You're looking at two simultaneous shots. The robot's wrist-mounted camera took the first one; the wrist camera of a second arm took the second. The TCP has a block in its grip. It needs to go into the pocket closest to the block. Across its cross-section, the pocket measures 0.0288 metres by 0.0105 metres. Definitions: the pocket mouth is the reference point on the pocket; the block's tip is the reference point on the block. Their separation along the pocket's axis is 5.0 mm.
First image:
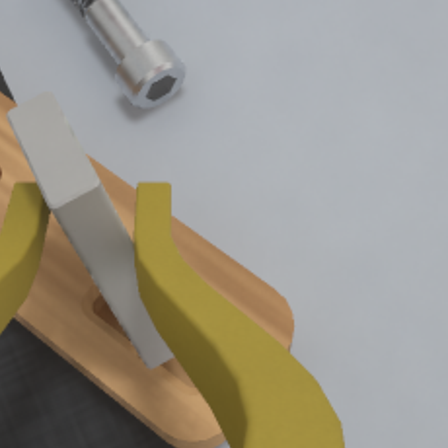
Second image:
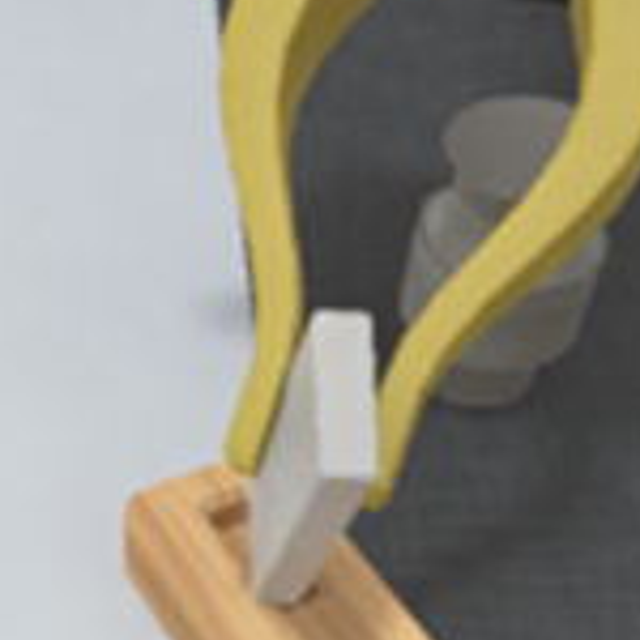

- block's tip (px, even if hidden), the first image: (144,311)
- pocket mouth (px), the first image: (155,327)
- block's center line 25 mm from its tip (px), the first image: (102,237)
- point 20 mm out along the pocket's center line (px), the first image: (147,295)
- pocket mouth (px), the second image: (263,546)
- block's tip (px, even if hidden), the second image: (272,536)
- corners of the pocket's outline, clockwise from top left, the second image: (203,506), (249,489), (325,587), (278,606)
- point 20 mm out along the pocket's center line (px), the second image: (275,465)
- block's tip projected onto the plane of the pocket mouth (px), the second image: (269,555)
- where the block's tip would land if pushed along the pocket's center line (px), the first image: (146,319)

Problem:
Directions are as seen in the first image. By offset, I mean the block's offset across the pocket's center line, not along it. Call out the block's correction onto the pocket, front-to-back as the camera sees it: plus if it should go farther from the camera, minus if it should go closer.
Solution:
-2.2 mm

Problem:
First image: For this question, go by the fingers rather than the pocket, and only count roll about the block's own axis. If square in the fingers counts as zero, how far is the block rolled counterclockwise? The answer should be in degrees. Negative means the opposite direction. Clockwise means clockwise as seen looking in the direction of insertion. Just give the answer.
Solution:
24

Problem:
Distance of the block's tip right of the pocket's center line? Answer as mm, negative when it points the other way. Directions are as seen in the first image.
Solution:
-1.4

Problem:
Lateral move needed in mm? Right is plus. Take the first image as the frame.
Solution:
1.4 mm

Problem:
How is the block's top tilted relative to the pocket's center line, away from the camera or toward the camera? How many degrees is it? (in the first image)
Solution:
19 degrees away

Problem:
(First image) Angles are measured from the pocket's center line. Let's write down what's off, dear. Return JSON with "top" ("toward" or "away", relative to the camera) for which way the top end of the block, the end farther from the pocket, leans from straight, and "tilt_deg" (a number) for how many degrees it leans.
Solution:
{"top": "away", "tilt_deg": 19}

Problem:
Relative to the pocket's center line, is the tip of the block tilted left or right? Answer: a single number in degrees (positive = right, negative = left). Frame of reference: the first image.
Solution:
8

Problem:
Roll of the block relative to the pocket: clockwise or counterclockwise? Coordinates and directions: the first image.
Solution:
clockwise

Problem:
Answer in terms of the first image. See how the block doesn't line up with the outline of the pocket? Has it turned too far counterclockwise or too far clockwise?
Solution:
clockwise

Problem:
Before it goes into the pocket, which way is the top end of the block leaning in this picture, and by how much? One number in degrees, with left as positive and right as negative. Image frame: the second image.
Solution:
-9°
